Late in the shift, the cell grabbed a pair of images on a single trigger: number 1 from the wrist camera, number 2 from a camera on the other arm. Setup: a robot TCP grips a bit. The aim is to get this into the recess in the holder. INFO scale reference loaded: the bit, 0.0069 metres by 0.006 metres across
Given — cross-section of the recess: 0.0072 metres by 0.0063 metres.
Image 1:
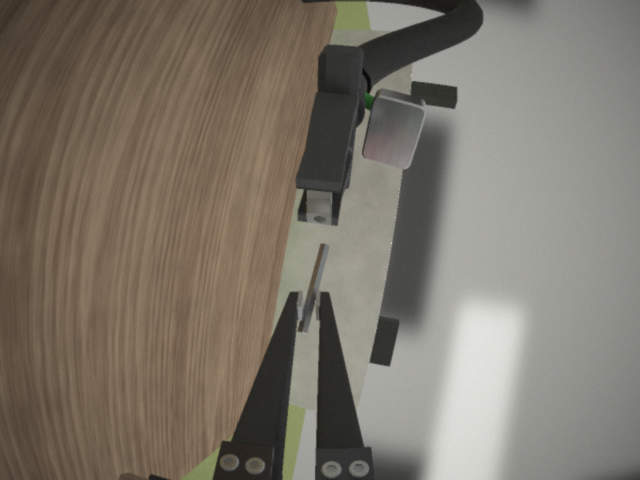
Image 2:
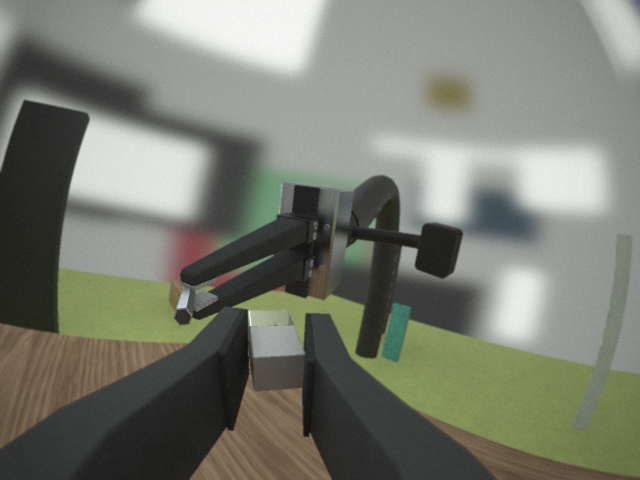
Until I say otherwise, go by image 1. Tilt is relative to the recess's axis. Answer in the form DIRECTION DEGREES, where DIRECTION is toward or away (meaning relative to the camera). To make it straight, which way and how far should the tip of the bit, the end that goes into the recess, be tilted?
away 6
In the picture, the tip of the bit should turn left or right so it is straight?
left
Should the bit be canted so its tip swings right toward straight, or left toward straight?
Left
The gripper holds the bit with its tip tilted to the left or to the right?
The tip is tilted to the right.
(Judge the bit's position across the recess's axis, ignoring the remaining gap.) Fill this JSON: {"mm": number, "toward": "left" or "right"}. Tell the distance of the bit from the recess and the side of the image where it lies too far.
{"mm": 3, "toward": "right"}
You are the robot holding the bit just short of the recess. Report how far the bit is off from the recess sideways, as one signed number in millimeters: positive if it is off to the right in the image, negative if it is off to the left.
+3 mm
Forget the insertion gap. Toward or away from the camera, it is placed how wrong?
Too far away from the camera
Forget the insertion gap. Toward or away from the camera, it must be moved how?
Toward the camera
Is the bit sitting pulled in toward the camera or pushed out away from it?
Pushed out away from the camera, 29 mm.
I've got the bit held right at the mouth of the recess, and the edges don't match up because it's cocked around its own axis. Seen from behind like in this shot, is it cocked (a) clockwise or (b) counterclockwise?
a
